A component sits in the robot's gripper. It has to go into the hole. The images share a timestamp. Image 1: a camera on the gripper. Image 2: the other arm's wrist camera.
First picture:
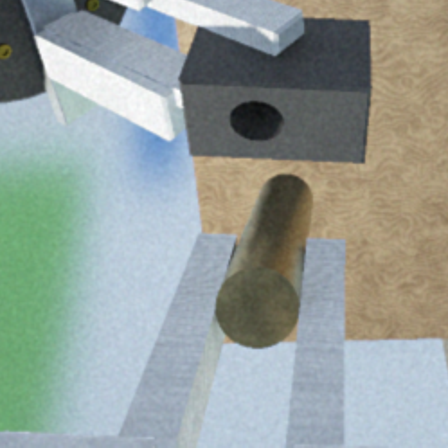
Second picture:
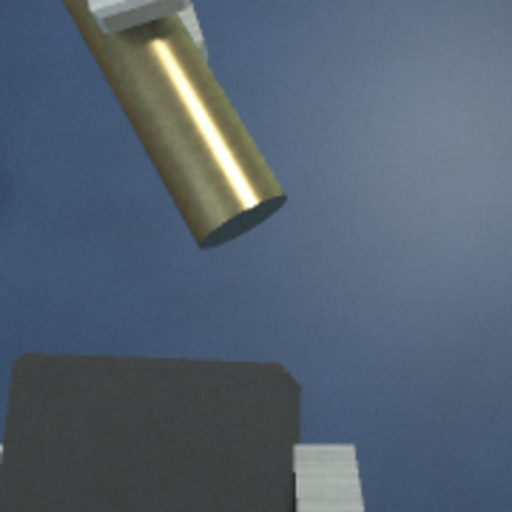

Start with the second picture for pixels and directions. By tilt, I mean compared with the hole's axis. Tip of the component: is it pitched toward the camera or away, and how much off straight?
Toward, 4°
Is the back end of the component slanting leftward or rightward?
It slants leftward.
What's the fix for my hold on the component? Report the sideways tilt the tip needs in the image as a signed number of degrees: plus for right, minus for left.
-32°
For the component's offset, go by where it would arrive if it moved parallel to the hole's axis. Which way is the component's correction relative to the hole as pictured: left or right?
Left
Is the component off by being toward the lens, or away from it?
Away from the lens, 6.9 mm.
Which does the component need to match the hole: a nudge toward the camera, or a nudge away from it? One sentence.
It needs a nudge toward the camera.
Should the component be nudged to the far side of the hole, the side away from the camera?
No
